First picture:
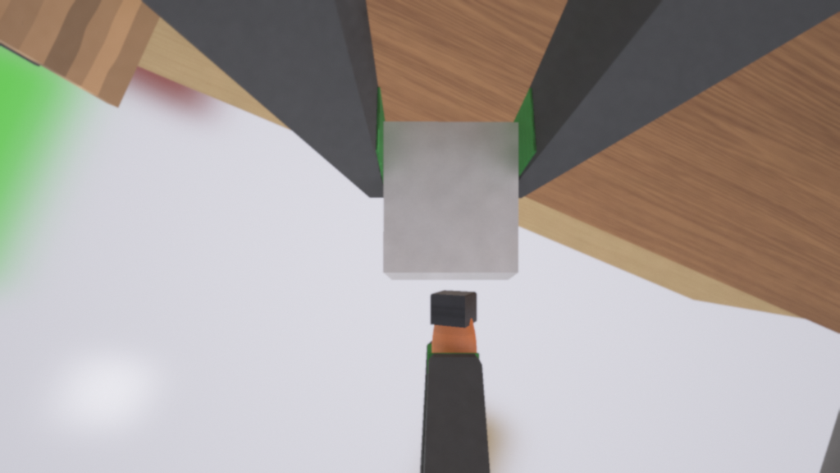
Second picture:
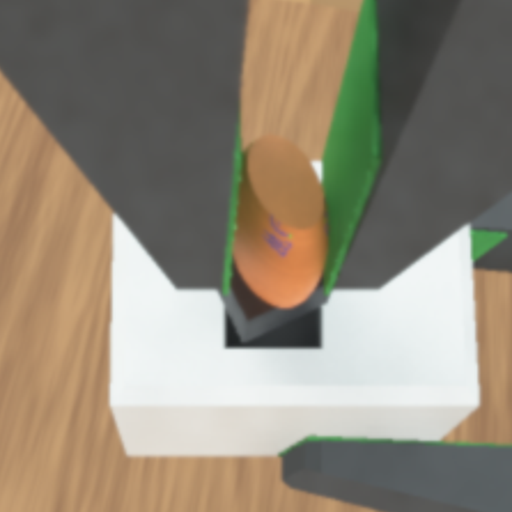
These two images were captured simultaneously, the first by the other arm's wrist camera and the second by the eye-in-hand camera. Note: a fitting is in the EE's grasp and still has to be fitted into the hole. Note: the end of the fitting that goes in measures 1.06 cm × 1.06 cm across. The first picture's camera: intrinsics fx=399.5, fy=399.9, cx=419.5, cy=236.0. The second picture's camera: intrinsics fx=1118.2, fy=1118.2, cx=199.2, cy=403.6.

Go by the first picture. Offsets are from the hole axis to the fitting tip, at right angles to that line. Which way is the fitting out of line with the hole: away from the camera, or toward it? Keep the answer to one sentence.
It is out of line away from the camera.

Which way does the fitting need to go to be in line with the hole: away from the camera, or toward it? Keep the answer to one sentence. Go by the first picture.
It needs to go toward the camera.
